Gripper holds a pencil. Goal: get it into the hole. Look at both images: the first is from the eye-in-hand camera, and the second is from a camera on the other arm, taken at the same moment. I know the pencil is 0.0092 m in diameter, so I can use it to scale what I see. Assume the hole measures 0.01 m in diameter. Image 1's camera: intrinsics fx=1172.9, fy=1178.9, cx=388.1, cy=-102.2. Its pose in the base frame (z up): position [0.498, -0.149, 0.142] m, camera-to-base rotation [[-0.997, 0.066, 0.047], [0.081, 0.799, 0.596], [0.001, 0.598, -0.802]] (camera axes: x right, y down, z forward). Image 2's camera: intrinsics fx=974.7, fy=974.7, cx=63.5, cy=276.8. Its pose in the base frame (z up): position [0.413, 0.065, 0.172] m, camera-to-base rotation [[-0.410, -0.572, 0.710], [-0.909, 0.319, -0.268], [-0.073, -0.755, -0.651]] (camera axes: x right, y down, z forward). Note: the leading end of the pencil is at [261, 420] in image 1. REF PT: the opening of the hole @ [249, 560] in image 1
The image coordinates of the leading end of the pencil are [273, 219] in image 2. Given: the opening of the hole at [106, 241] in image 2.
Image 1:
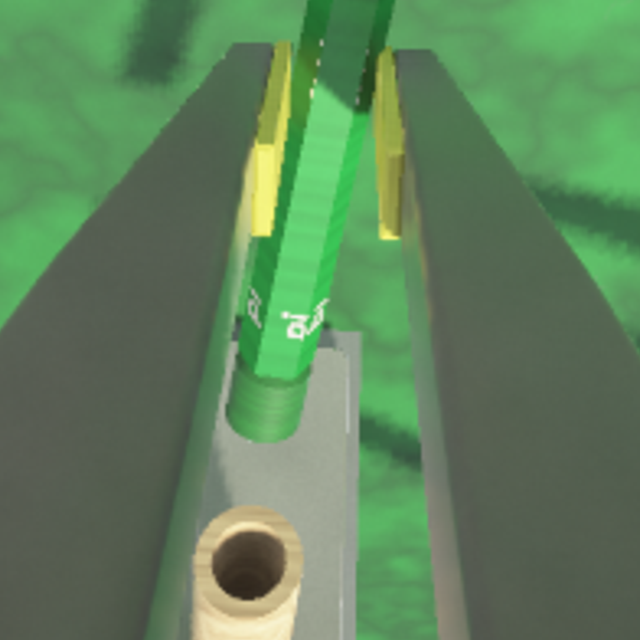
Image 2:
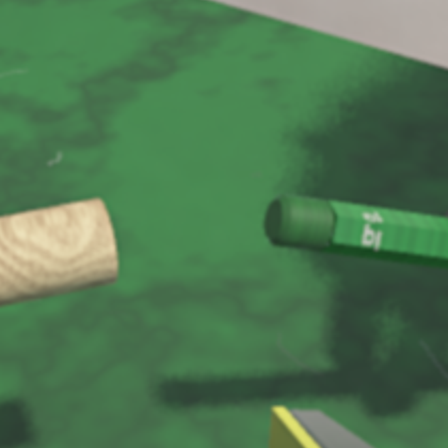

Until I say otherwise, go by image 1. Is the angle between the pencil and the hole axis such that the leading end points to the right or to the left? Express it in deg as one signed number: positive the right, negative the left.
-5.0
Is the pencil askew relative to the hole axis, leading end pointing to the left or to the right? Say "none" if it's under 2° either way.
Left
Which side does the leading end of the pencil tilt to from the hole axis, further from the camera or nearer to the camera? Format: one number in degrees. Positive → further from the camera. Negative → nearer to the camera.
-18.8
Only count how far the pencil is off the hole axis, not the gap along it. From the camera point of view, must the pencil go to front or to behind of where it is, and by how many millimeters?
To front, 3 mm
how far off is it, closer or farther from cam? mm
farther, 3 mm
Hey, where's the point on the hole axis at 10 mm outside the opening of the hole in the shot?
[252, 523]
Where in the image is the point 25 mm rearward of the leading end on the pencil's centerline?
[299, 244]
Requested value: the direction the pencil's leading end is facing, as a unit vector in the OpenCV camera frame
[-0.21, 0.93, 0.30]
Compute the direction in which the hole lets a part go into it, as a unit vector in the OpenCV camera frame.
[-0.12, 0.80, 0.59]
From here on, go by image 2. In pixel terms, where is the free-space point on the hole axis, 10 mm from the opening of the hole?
[163, 230]
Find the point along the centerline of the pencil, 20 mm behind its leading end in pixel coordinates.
[374, 233]
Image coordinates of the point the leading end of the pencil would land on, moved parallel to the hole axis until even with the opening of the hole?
[106, 252]
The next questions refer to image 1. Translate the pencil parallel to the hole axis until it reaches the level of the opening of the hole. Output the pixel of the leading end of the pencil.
[248, 539]
